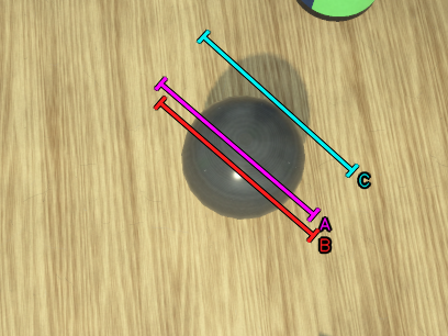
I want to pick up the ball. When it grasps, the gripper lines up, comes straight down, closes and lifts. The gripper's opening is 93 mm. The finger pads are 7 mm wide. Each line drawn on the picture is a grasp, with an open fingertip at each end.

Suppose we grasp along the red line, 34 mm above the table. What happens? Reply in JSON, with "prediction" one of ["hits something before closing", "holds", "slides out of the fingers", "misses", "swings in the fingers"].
{"prediction": "holds"}
